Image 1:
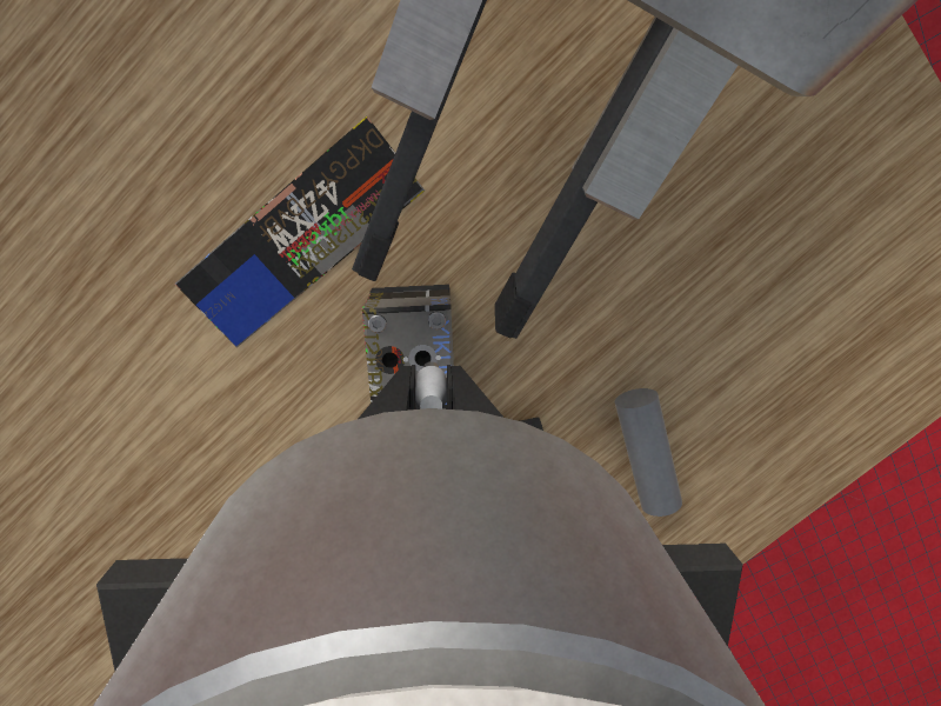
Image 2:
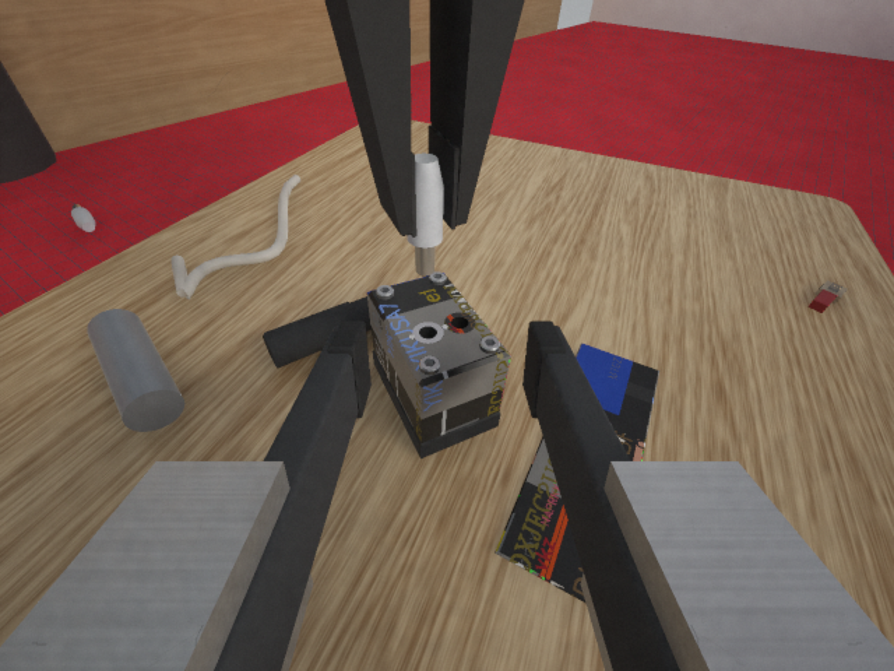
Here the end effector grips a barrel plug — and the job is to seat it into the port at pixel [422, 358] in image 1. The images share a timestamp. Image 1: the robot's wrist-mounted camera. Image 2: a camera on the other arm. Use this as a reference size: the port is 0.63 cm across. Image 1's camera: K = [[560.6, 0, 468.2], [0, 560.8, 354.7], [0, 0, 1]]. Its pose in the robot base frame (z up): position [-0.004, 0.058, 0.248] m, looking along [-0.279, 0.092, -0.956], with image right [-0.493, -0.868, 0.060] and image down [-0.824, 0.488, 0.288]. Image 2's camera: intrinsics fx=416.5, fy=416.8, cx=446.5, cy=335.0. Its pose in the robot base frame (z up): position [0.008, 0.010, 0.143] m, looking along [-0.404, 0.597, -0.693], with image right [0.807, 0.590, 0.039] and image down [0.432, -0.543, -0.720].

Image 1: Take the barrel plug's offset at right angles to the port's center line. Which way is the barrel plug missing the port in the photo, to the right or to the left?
It's missing it to the right.

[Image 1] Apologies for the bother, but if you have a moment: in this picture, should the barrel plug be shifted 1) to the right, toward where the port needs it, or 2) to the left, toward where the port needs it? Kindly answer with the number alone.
2

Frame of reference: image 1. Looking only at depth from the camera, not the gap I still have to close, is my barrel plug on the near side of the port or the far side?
It's on the near side.

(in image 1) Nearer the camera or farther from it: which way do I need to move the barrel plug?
Farther from it.
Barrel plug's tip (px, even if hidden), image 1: (431, 369)
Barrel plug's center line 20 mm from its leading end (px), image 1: (431, 390)
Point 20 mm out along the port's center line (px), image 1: (421, 375)
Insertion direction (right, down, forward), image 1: [-0.06, -0.29, 0.96]
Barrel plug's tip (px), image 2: (425, 272)
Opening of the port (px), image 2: (428, 332)
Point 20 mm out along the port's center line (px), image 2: (428, 286)
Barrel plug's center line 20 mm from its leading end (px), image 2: (424, 206)
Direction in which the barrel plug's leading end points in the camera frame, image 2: [-0.03, 0.72, 0.69]
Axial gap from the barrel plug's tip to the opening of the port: 3.0 cm
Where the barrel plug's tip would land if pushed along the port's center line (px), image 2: (424, 345)
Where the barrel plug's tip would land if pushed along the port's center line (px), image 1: (431, 344)

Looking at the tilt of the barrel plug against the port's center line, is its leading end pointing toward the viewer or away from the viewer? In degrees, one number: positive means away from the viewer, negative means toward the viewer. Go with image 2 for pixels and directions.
-0.1

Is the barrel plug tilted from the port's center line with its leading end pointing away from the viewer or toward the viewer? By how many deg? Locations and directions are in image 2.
0.1° toward

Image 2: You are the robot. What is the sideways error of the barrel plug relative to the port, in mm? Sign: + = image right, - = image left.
-1 mm

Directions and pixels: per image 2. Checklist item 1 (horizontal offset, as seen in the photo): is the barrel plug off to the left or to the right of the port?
Left
